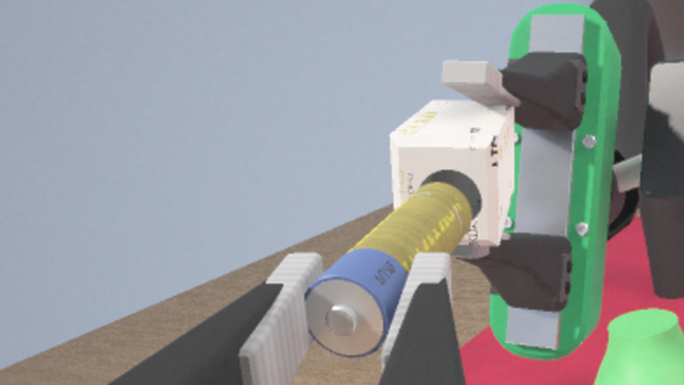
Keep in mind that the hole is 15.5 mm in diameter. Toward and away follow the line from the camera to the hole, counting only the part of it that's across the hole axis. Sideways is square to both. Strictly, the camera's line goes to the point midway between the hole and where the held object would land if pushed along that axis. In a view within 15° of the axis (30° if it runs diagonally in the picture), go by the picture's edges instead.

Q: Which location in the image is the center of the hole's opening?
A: (449, 201)
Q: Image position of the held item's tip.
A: (441, 213)
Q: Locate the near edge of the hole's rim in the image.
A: (464, 174)
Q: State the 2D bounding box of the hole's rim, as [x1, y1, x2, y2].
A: [416, 169, 481, 233]
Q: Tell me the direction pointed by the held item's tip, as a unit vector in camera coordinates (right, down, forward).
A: [0.21, -0.36, 0.91]
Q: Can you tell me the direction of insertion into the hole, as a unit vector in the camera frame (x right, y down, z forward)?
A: [0.08, -0.33, 0.94]
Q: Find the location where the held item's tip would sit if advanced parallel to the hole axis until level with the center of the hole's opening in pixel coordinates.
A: (448, 199)
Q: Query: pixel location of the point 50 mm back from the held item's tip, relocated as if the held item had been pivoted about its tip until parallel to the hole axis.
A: (385, 310)
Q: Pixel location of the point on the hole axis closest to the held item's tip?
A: (441, 215)
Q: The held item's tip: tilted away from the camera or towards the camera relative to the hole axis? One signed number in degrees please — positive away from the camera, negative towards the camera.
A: -6
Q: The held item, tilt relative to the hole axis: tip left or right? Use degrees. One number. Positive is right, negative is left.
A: 6
